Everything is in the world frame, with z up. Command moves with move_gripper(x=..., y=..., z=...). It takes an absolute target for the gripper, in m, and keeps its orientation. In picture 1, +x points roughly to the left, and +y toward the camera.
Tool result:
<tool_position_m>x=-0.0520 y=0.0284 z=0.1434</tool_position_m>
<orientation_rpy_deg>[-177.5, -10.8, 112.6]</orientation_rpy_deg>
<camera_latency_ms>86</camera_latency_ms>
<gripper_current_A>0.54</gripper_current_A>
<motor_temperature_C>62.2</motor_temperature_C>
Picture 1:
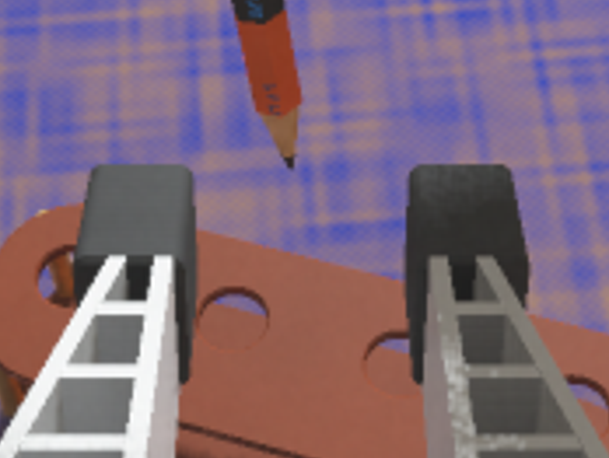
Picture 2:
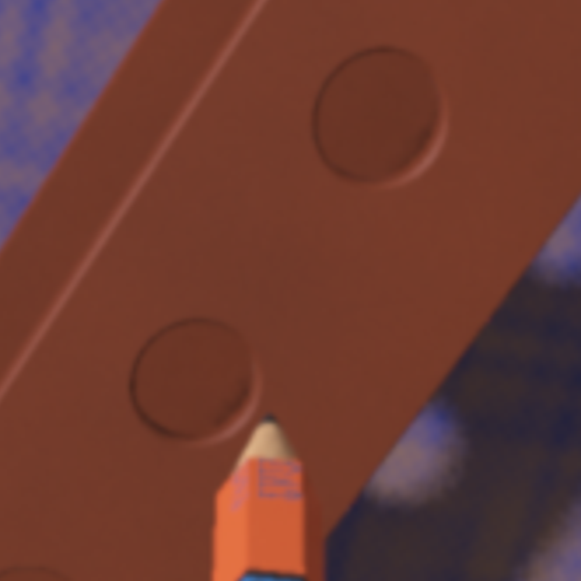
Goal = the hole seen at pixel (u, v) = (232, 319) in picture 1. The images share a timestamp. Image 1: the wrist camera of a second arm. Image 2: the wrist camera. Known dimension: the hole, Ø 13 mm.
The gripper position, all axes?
x=-0.0520 y=0.0284 z=0.1434

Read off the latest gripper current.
0.54 A
